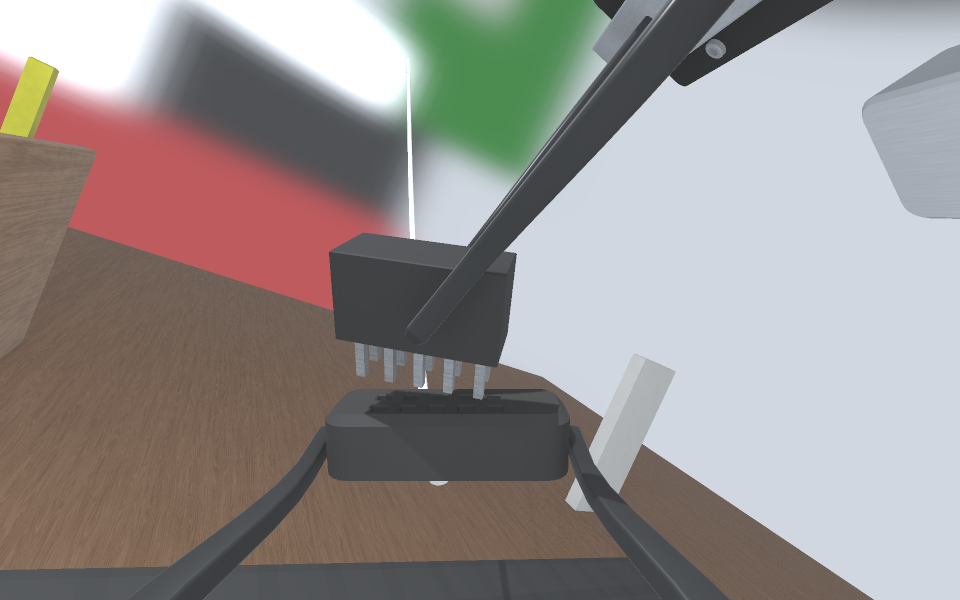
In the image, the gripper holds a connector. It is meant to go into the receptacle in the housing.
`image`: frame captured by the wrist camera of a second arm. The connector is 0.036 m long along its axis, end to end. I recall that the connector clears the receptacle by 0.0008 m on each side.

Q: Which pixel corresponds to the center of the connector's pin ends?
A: [424, 376]
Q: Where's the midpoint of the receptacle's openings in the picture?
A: [437, 402]
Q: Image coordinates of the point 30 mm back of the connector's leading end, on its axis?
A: [426, 273]
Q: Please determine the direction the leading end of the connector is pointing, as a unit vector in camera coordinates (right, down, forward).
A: [-0.07, 0.91, 0.41]
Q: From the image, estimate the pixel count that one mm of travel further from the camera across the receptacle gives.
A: 1.4
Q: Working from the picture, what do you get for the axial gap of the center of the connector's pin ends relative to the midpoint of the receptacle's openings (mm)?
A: 8.8 mm
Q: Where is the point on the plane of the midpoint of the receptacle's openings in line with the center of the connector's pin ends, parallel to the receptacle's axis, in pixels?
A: [424, 406]
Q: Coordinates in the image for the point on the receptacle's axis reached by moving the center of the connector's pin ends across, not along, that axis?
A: [437, 372]
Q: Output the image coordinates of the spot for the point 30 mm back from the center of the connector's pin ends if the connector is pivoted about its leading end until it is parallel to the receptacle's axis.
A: [421, 266]
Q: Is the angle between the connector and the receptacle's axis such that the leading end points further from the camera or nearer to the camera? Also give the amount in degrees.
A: Further, 16°
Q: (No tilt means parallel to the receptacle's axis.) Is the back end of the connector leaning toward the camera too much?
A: Yes
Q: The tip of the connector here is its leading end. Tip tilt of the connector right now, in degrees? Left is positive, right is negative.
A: +2°
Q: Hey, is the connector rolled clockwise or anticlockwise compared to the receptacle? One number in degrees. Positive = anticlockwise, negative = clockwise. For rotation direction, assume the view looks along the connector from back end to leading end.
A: -11
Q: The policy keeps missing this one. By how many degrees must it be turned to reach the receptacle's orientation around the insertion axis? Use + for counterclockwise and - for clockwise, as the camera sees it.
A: 11°
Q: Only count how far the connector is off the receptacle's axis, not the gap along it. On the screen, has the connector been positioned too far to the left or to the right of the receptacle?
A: It has been positioned too far to the left.
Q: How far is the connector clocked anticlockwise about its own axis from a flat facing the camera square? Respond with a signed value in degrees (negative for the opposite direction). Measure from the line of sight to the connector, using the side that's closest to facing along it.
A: -18
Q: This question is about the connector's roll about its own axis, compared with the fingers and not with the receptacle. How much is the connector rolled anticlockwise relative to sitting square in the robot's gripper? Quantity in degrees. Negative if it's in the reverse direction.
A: -10
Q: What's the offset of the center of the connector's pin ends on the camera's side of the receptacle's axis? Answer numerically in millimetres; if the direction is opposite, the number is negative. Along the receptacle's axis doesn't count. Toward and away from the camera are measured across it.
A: 2.7
